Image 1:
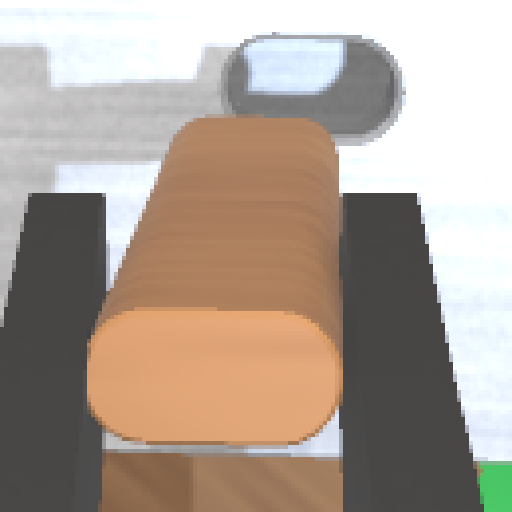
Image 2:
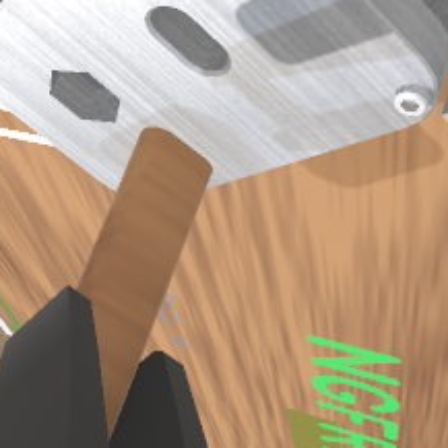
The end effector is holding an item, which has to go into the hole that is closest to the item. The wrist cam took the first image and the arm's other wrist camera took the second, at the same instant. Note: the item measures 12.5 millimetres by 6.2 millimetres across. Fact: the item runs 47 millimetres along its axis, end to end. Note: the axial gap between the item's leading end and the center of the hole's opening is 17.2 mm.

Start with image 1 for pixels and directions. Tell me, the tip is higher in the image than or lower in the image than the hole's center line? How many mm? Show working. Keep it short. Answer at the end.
Tip at (253, 159), hole at (311, 89)
Gap along the axis ≈ 17.2 mm
Pushed straight in, it lands at (252, 113)
Its miss has a component of 24.0 px down in the image
Scale that way ≈ 12.41 px/mm
Offset = 24.0 / 12.41 = 1.9 mm
Final answer: lower, 1.9 mm

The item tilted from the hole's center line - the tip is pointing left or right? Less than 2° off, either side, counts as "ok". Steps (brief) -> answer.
Tip at (253, 159)
30 mm back along its center line: (230, 277)
If it were straight, that would be at (254, 277)
The difference has a component of 24.1 px left
At about 17.61 px/mm, that's 24.1 / 17.61 = 1.4 mm
Its back end leans asin(1.4 / 30) = 3° that way, so its tip points right
Final answer: right

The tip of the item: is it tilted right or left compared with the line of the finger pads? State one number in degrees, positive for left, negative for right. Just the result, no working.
-3

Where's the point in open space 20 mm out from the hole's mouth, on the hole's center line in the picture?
(321, 140)

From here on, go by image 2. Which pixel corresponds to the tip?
(177, 151)

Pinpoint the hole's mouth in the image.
(188, 42)

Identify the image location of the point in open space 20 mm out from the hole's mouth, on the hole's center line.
(137, 149)

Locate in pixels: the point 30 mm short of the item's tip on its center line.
(104, 333)

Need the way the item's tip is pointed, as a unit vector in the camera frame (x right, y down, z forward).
[0.36, -0.89, 0.27]

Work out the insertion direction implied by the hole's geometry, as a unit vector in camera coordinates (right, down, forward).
[0.39, -0.87, 0.29]

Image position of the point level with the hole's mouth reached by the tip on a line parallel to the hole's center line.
(219, 58)
